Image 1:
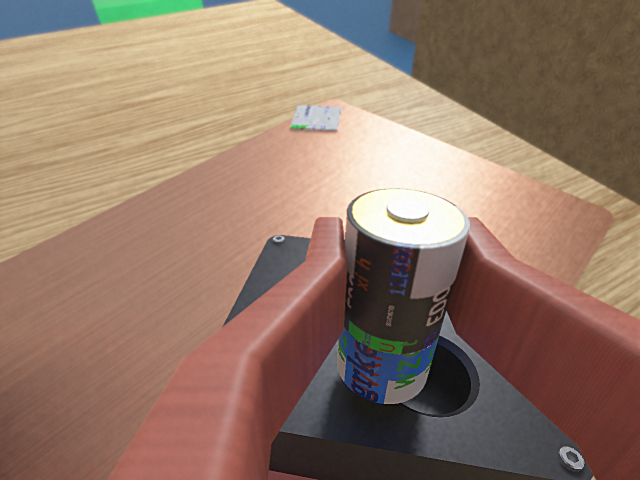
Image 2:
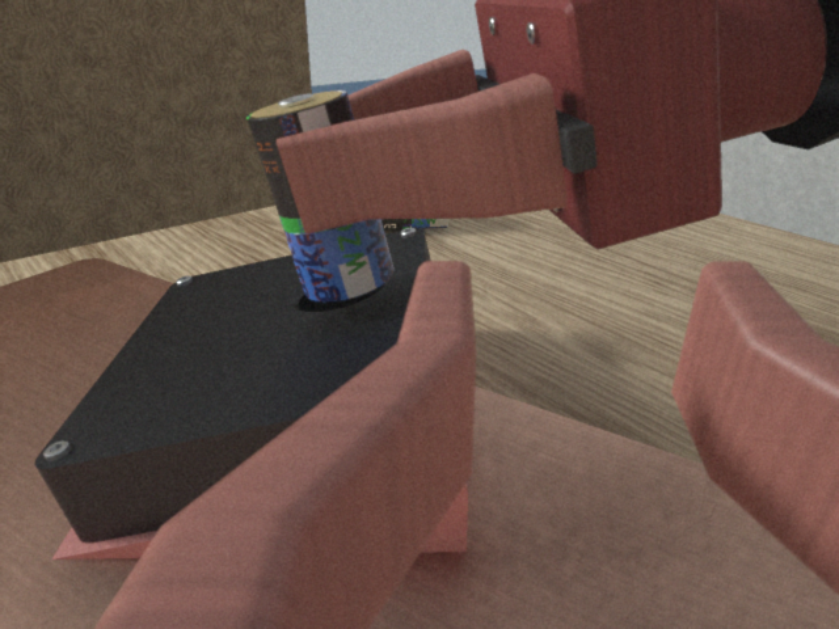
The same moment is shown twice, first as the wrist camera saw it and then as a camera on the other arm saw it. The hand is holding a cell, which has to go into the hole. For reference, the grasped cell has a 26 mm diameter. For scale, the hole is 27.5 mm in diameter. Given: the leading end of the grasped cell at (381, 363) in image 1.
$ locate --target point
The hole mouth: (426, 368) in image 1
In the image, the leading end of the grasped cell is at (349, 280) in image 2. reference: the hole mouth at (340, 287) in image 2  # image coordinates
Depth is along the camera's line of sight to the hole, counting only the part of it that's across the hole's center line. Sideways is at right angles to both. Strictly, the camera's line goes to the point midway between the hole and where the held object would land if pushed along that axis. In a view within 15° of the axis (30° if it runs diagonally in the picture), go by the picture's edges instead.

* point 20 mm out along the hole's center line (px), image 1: (438, 323)
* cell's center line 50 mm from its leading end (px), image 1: (407, 213)
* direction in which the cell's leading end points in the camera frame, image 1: [-0.02, 0.83, 0.55]
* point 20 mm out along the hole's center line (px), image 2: (321, 226)
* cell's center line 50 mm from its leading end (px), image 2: (296, 103)
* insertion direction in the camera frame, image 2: [0.21, 0.88, 0.43]
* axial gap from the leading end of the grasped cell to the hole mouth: 0.0072 m
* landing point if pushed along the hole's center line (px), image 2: (356, 303)
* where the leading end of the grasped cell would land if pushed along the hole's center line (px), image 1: (378, 379)

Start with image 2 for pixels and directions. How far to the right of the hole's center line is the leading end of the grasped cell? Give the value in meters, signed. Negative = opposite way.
0.0032

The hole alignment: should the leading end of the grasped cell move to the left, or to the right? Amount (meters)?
left, 0.0032 m

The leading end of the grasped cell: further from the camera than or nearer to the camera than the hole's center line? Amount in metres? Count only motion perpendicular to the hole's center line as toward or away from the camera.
nearer, 0.0154 m

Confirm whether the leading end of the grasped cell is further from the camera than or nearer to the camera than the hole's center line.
nearer

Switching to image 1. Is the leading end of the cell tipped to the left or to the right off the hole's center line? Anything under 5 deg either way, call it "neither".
neither
